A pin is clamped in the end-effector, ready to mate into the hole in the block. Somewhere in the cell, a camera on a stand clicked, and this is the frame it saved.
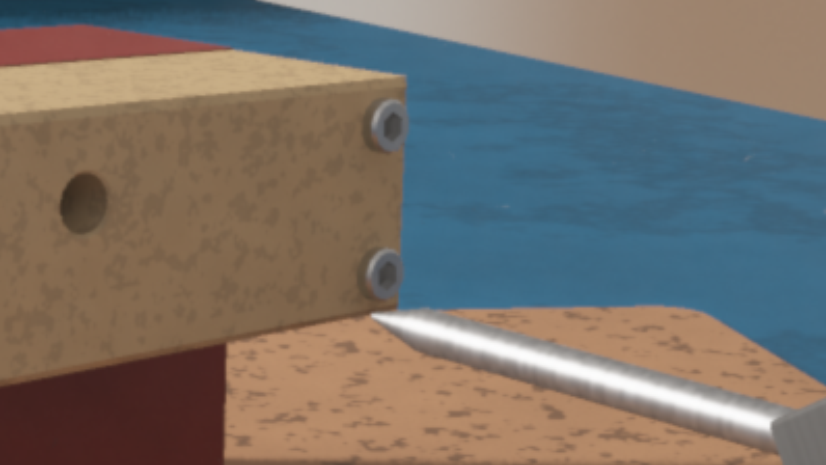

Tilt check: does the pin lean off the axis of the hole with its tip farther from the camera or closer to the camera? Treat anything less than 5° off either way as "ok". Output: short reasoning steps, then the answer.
If it were straight, the pin would be seen about 49° from end-on
It's seen about 50° from end-on
Its rear end leans 50 - 49 = 1° farther from the camera, so its tip points closer to the camera
So: ok

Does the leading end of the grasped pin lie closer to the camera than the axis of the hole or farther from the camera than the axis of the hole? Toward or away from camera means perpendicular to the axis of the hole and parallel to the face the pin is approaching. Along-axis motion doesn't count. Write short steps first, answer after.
Tip at (373, 316), hole at (86, 204)
Gap along the axis ≈ 36.8 mm
Pushed straight in, it lands at (131, 260)
Its miss has a component of 56.0 px farther from the camera
Scale that way ≈ 6.79 px/mm
Offset = 56.0 / 6.79 = 8.2 mm
So: farther
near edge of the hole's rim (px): (63, 199)
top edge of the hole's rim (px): (93, 174)
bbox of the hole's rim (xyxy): [62, 173, 109, 235]
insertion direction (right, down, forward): [-0.77, -0.17, 0.62]
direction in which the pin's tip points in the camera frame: [-0.77, -0.21, 0.60]
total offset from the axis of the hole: 9.6 mm
